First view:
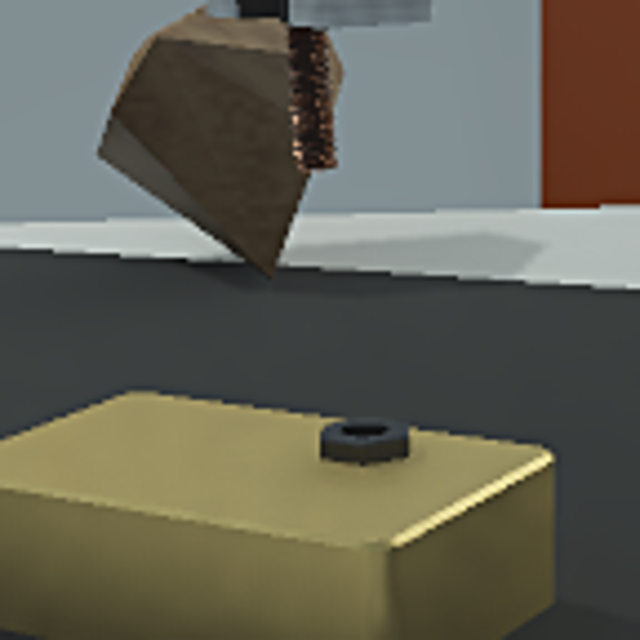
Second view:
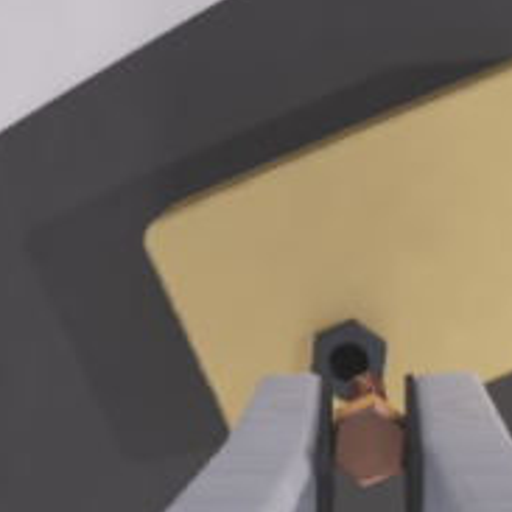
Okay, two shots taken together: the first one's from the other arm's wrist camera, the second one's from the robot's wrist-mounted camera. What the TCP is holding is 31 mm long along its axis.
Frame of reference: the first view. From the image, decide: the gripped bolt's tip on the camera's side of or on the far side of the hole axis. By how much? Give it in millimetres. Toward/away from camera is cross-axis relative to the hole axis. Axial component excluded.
0.2 mm to the camera's side
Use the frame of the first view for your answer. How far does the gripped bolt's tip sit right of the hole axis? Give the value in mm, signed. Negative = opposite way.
-5.5
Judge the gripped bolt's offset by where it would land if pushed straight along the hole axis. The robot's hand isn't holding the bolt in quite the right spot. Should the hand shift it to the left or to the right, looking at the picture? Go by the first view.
It should shift it to the right.
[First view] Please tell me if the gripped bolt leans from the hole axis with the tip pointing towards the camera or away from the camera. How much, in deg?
1.4 degrees away
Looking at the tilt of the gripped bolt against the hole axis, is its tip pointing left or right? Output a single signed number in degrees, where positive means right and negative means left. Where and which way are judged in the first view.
+2.8
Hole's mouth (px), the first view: [364, 430]
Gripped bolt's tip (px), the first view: [317, 167]
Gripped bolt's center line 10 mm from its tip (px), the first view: [311, 92]
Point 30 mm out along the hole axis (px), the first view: [359, 219]
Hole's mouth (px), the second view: [348, 362]
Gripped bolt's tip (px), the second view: [366, 393]
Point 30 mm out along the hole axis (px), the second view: [347, 410]
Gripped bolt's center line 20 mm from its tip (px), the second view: [368, 425]
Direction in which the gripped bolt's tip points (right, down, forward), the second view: [0.02, -0.17, 0.99]
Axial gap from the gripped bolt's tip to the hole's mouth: 37.2 mm
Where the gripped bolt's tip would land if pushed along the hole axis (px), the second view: [365, 336]
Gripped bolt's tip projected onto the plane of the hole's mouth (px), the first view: [326, 431]
